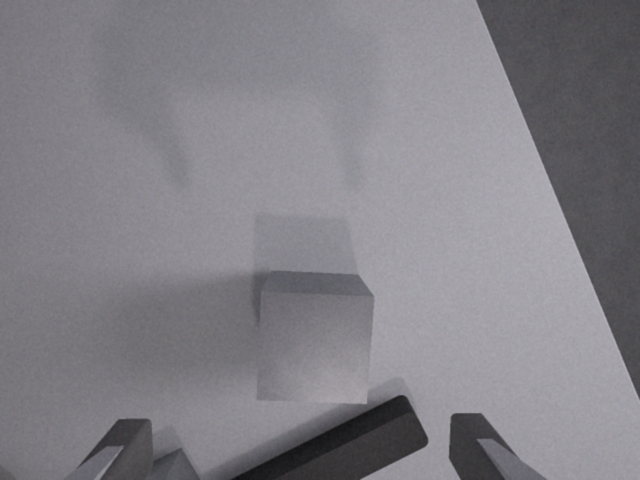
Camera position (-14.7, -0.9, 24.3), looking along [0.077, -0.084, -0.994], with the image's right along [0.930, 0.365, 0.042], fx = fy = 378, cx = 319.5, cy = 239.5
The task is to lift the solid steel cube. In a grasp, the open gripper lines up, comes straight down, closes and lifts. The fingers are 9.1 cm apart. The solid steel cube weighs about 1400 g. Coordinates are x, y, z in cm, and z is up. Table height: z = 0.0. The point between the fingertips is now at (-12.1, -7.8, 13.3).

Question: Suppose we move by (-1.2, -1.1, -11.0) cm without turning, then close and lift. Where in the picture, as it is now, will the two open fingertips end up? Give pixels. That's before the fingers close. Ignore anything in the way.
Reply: (202, 333) and (355, 332)

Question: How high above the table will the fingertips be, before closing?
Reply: 2.3 cm

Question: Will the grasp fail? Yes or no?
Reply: Yes

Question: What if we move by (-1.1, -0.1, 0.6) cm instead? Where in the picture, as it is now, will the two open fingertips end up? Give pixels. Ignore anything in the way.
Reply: (105, 447) and (420, 441)

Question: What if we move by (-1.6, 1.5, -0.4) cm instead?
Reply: (122, 376) and (416, 372)

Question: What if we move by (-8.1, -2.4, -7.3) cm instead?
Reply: (34, 337) and (224, 335)

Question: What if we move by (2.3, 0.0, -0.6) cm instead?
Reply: (228, 452) and (503, 446)

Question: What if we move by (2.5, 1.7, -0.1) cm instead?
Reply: (250, 416) and (540, 411)

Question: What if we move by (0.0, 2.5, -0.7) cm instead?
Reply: (188, 357) and (471, 354)

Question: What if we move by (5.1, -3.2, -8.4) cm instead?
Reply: (285, 426) and (451, 423)

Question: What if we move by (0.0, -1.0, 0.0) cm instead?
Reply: (142, 472) and (435, 466)
